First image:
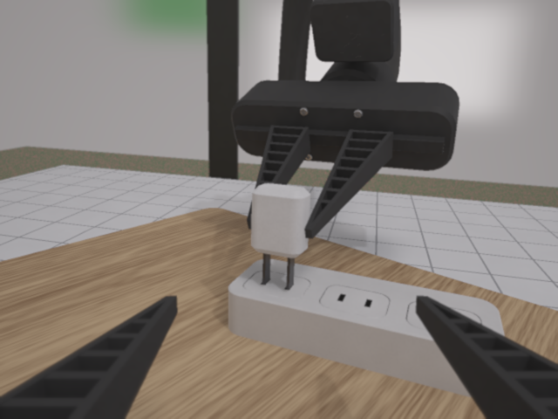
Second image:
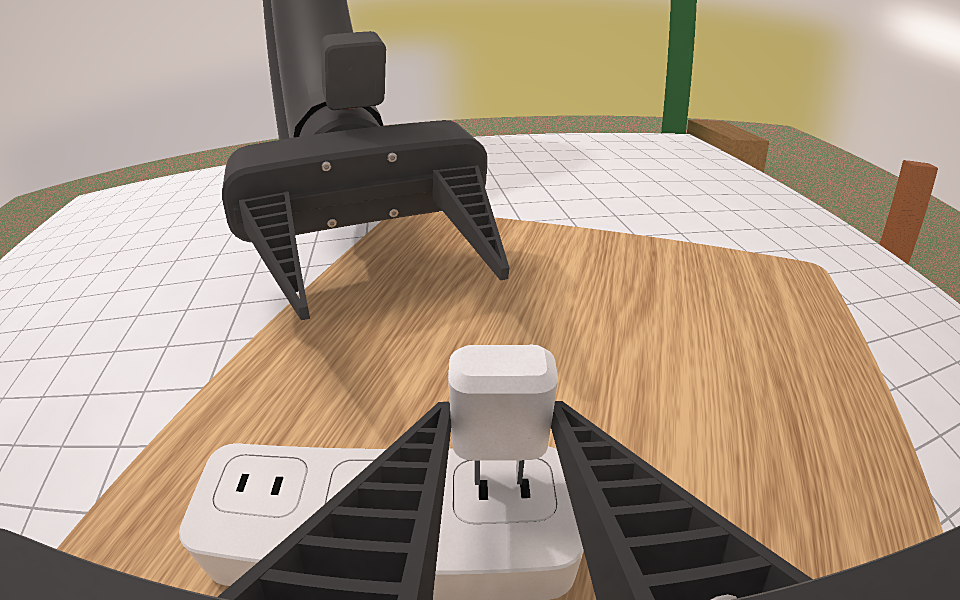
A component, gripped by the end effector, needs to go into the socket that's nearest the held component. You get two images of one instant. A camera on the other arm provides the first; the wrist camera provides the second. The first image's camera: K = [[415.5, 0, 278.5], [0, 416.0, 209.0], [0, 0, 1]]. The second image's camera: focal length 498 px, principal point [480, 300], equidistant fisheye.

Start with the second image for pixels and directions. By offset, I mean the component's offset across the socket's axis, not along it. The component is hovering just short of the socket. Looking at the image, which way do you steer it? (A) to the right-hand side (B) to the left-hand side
A

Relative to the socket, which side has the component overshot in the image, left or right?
Left

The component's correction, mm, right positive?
2 mm

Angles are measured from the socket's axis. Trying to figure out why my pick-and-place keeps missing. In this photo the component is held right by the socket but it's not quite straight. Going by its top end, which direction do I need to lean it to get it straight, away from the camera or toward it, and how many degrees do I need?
Away from the camera, 3°

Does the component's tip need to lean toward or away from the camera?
It needs to lean toward the camera.

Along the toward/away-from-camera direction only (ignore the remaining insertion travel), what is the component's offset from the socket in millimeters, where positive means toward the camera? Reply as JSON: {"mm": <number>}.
{"mm": -3}

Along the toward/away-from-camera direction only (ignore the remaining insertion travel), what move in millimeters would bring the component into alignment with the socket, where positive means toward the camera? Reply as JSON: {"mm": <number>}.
{"mm": 3}

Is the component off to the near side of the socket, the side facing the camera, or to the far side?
far
